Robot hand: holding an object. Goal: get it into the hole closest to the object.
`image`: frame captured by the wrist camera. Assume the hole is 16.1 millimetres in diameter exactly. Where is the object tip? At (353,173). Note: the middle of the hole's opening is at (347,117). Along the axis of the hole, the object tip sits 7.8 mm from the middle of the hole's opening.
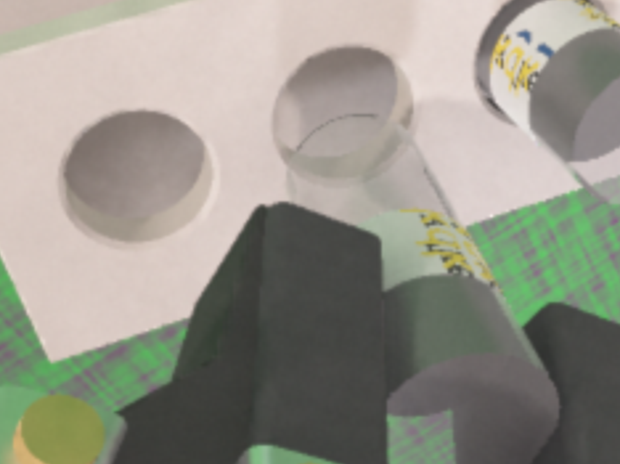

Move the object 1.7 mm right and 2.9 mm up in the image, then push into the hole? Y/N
No. Swing the object's back end 4.7° right, pivoting on its tip. Then make that move, and guide it straight in.
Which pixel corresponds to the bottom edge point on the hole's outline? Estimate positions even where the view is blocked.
(347,181)
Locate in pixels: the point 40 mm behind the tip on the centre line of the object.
(464,430)
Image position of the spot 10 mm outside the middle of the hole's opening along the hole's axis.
(375,155)
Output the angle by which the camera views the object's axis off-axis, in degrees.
31.7°
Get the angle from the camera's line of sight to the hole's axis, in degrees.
29.2°
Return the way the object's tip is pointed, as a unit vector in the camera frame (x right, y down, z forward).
[-0.20, -0.55, 0.81]
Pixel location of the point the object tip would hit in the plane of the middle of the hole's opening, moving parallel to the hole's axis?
(333,143)
